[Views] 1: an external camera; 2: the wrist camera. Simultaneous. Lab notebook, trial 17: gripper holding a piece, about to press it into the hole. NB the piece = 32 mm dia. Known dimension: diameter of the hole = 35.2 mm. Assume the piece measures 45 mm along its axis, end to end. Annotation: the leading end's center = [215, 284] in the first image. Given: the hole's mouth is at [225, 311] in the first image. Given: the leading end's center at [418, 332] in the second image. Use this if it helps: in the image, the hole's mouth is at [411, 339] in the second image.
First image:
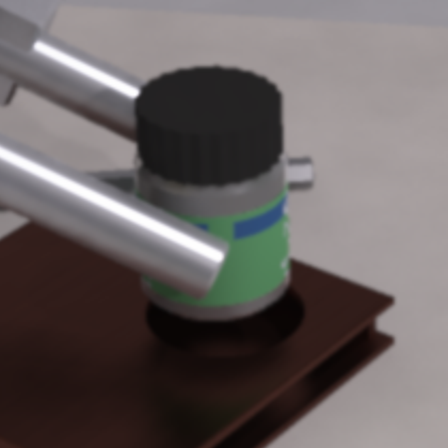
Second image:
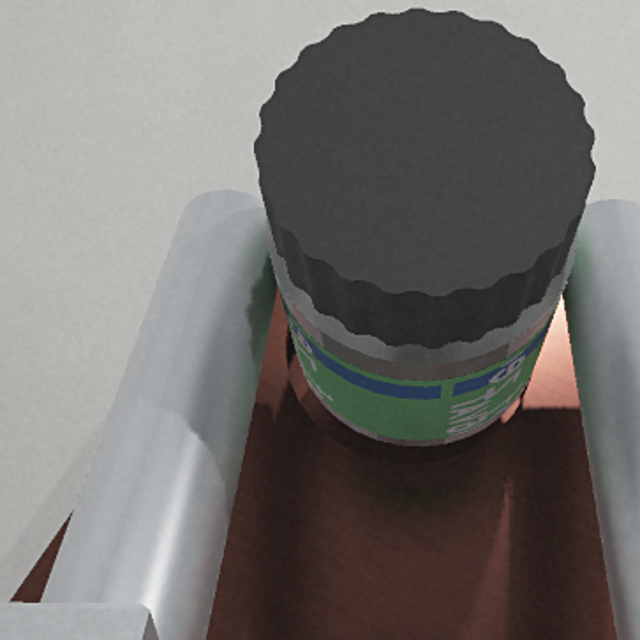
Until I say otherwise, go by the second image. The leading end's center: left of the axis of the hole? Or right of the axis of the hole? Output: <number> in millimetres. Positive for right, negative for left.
1
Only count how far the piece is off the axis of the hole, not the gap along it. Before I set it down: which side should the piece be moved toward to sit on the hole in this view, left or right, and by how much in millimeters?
Left, 1 millimeter
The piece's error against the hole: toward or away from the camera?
Toward
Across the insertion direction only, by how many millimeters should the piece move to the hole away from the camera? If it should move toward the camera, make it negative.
+2 mm
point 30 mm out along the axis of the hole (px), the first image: [221, 192]
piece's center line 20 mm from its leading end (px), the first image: [212, 205]
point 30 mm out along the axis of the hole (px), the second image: [411, 241]
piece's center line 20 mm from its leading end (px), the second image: [421, 266]
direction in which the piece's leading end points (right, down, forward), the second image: [-0.05, 0.44, 0.90]
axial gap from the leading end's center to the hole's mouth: 7 mm
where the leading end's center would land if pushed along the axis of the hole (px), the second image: [417, 351]
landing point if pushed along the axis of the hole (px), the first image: [216, 313]
